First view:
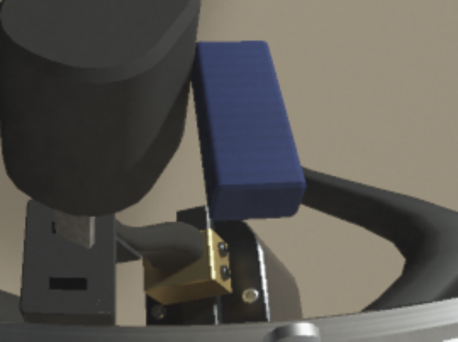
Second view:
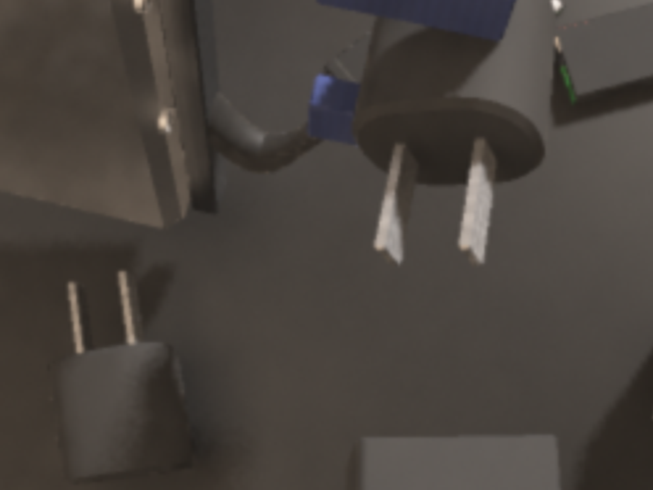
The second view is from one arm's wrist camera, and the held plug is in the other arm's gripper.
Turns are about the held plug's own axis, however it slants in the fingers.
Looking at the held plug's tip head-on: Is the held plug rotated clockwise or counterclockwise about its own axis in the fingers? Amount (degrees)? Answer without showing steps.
Counterclockwise, 28.5°
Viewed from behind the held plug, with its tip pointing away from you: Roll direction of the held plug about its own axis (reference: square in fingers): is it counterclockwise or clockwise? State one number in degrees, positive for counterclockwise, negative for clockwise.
-28.5
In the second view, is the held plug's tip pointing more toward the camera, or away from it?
Toward
